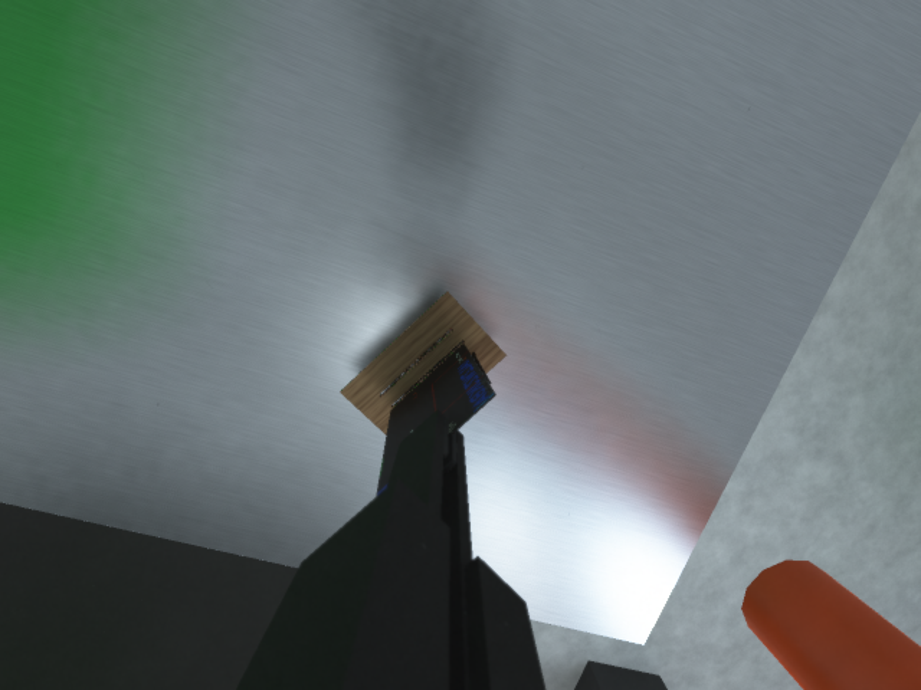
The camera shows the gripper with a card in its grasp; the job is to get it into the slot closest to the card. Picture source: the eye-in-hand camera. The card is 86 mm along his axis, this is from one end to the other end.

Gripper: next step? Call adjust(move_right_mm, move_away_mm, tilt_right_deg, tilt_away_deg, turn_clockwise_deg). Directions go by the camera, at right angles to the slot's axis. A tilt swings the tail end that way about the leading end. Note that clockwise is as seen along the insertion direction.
adjust(0.0, 0.0, -1, 1, 0)
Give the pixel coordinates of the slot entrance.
(427, 374)
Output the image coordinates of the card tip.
(427, 377)
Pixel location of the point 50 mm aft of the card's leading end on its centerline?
(430, 410)
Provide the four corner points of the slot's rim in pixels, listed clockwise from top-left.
(392, 405), (461, 342), (462, 343), (393, 406)
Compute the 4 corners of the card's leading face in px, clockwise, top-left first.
(392, 408), (461, 344), (462, 345), (393, 409)
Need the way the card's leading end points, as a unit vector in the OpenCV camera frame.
[-0.09, -0.19, 0.98]
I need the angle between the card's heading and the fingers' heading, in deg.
5 deg
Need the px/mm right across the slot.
1.8
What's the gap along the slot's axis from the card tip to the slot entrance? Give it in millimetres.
Hard to tell from this far: probably 0 to 22 mm. A closer look would help.
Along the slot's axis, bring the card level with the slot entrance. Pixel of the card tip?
(427, 374)
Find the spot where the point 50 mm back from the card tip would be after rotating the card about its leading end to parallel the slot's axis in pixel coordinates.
(429, 413)
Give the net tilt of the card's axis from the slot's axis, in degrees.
1 deg
